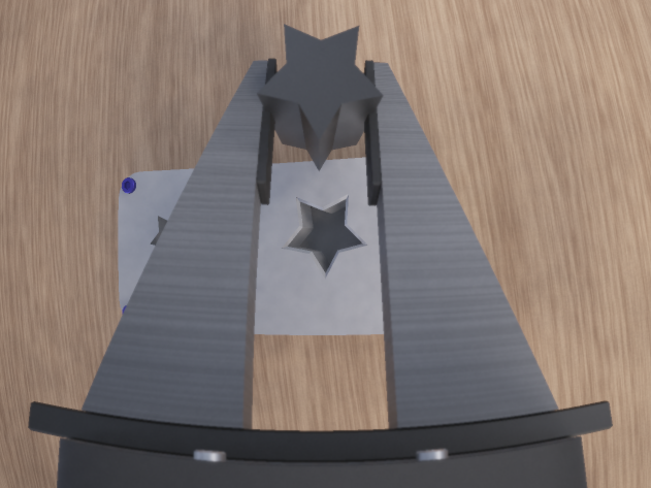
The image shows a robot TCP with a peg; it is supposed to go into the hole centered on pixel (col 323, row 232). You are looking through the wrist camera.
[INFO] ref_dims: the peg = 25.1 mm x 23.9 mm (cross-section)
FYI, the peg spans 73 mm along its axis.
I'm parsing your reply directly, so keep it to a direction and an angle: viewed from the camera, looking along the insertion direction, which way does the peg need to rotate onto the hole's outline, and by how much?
counterclockwise 3°

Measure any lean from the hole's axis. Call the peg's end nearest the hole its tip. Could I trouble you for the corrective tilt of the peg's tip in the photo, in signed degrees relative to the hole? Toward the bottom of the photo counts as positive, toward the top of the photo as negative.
+4°

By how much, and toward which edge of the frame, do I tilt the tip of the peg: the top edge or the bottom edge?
4° toward the bottom edge

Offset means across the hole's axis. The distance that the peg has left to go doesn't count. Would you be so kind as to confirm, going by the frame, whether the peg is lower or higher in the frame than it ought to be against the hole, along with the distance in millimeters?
Higher, 33.2 mm

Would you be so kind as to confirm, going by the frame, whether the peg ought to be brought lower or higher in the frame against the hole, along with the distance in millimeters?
Lower, 33.2 mm

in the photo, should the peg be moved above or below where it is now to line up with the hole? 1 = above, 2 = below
2

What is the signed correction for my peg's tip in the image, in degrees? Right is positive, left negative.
13°

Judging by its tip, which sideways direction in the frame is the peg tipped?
Left

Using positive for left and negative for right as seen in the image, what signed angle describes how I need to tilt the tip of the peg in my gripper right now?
-13°
